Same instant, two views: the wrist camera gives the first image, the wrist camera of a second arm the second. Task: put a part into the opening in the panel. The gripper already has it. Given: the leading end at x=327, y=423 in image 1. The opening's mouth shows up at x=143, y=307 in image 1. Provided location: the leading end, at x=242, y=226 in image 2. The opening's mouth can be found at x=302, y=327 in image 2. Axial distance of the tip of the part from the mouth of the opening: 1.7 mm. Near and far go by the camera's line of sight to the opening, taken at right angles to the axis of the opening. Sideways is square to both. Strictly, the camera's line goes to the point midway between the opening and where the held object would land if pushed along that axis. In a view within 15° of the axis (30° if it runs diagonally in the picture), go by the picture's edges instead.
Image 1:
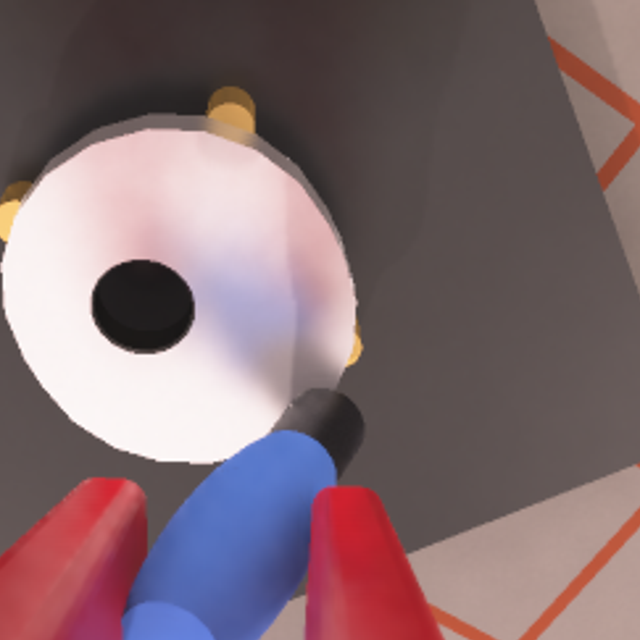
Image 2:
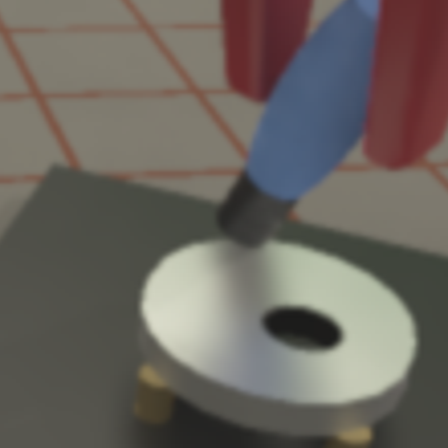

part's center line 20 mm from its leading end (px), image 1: x=264, y=510
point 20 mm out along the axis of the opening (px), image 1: x=129, y=395
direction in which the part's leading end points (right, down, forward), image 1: [0.28, -0.48, 0.83]
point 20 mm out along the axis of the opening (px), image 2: x=330, y=201
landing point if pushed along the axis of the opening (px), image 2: x=241, y=235
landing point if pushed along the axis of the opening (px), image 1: x=326, y=415
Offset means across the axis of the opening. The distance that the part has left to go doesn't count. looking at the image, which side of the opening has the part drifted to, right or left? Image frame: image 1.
right
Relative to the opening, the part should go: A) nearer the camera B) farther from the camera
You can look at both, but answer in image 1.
A
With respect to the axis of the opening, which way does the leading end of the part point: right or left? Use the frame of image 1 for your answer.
right
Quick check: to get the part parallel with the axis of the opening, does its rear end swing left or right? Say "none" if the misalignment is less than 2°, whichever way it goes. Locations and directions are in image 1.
right
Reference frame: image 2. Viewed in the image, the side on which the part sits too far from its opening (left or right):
Left
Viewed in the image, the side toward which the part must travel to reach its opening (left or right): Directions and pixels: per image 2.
Right
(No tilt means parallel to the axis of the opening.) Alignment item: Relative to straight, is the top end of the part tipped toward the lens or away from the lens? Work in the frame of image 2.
The top end is tipped 11° toward the lens.
